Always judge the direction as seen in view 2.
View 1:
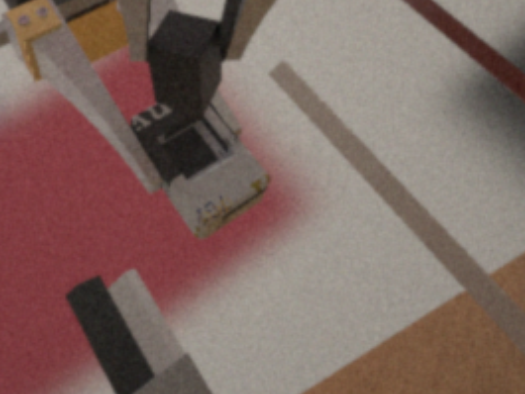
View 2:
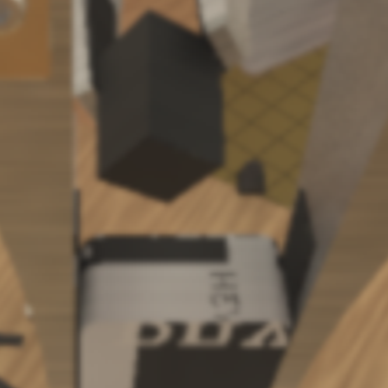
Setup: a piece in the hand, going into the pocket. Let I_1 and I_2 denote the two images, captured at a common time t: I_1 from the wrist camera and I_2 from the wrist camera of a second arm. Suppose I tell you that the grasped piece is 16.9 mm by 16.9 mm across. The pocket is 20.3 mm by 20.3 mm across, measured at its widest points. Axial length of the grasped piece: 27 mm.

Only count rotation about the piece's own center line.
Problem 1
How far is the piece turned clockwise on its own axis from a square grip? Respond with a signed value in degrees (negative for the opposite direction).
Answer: -28
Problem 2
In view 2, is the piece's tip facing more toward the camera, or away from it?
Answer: toward
